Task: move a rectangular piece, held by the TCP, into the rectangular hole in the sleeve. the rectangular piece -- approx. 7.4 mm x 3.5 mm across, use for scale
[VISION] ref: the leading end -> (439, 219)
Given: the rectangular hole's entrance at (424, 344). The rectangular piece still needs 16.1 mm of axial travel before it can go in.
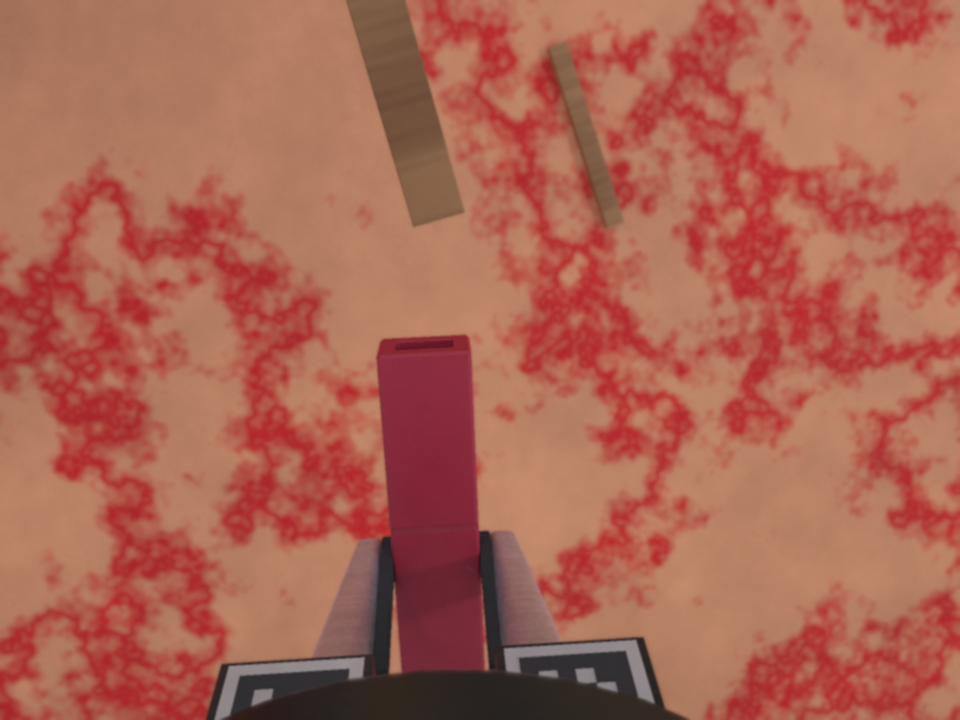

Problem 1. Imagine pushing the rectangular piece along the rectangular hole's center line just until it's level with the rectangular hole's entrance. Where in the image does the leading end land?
(445, 331)
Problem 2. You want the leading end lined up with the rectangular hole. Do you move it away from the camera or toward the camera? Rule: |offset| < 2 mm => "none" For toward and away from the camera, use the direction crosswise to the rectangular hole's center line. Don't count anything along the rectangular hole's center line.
toward
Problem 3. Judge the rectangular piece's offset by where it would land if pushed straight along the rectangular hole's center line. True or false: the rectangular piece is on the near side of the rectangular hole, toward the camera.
False
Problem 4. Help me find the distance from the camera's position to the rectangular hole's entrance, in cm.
11.2 cm
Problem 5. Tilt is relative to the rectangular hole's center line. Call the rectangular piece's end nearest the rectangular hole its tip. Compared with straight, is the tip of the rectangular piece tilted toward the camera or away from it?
The tip is tilted 6° toward the camera.
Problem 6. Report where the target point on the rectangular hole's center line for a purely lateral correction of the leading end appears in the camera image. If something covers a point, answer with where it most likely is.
(416, 226)
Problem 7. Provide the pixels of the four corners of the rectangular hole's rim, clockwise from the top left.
(395, 341), (452, 338), (453, 347), (394, 350)
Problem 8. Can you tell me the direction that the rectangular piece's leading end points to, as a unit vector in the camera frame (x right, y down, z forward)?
[0.27, 0.94, 0.21]
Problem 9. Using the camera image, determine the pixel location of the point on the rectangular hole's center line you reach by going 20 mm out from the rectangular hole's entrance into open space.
(415, 197)
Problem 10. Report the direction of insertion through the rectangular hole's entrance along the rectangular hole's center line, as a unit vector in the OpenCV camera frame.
[0.04, 0.95, 0.30]
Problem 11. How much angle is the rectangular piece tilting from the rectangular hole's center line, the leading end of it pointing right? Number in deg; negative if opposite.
13
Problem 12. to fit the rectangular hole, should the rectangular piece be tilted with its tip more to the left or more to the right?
left
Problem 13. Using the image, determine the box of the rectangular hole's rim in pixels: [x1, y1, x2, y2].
[394, 338, 453, 350]
